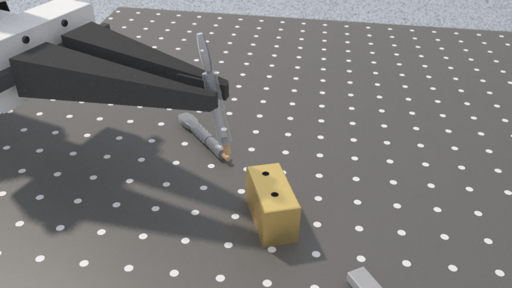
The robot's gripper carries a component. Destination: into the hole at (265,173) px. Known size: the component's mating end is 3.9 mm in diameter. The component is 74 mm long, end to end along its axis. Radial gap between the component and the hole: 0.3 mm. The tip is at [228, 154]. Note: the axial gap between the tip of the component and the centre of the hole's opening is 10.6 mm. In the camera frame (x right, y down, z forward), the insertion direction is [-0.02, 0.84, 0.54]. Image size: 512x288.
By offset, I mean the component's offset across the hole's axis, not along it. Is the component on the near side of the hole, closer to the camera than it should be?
No

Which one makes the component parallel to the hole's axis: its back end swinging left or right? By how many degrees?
12° right

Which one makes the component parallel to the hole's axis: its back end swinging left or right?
Right

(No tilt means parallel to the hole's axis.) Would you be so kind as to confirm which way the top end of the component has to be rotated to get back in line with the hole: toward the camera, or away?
Toward

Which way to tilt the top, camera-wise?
Toward the camera.
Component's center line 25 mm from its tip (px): [219, 115]
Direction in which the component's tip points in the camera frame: [0.19, 0.92, 0.35]
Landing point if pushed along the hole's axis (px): [228, 168]
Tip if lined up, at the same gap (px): [266, 159]
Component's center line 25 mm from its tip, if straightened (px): [227, 118]
